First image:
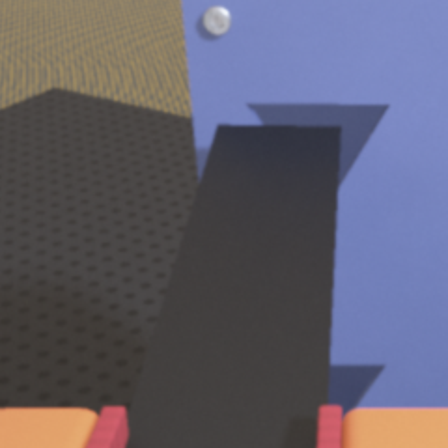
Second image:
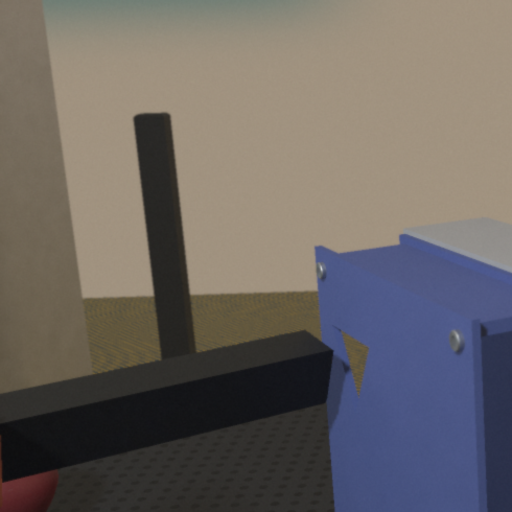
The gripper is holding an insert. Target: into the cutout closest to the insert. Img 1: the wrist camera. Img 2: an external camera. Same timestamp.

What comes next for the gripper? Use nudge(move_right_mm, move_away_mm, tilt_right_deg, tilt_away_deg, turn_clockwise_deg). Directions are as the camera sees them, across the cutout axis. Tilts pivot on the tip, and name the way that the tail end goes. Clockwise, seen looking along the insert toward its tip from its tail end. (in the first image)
nudge(6.2, -1.0, 0, -2, -1)
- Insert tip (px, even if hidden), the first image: (281, 156)
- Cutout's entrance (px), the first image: (319, 143)
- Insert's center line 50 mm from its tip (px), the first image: (253, 324)
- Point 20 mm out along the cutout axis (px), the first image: (315, 192)
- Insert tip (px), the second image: (323, 360)
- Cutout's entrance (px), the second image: (351, 362)
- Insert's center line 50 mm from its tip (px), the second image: (122, 405)
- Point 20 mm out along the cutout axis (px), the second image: (276, 377)
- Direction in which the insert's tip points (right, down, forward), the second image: [0.87, -0.18, 0.47]
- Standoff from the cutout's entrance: 5 mm
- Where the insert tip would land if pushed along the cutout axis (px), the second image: (342, 356)
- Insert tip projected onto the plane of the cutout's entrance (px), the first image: (283, 144)
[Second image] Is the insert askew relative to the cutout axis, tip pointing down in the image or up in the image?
Up
